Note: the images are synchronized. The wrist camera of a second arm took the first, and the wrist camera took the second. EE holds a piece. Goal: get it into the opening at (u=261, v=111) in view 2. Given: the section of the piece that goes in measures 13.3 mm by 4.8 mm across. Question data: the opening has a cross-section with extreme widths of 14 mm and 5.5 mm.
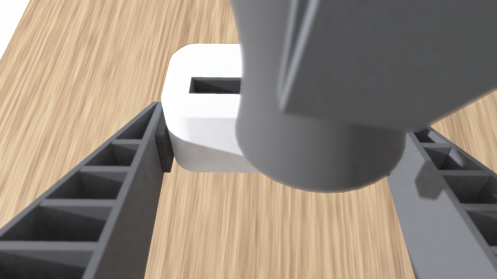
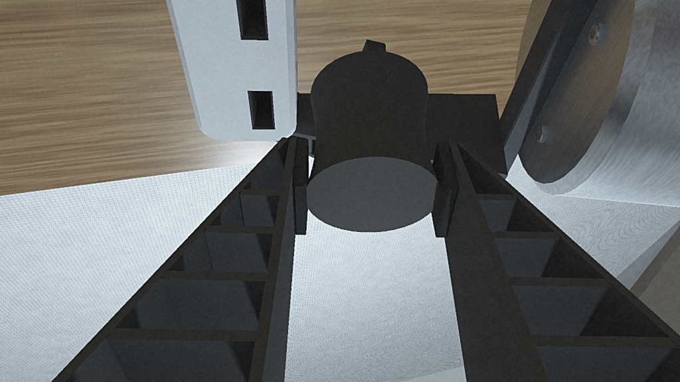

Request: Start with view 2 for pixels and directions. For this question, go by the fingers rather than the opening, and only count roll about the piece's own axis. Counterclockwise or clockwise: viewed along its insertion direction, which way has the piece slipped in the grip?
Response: It has slipped clockwise in the grip.
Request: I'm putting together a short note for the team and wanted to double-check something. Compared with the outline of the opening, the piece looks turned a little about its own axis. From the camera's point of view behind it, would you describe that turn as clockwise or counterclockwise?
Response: Clockwise
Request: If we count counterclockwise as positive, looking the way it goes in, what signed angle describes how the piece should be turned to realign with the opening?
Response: 12°
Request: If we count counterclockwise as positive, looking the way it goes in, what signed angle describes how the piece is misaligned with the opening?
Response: -12°
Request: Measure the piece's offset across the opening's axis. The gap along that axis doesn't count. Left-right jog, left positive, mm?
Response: 28.2 mm
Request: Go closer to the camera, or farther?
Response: Farther.
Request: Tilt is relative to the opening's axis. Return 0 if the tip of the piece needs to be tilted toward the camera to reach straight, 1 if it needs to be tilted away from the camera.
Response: 1
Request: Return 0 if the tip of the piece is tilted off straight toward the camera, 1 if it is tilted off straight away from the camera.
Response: 0
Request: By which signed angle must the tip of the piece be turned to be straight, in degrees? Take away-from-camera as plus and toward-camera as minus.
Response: +3°
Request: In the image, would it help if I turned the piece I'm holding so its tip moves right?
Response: No
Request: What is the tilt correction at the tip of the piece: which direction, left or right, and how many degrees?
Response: Left, 2°
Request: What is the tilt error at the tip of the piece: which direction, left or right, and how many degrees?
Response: Right, 2°
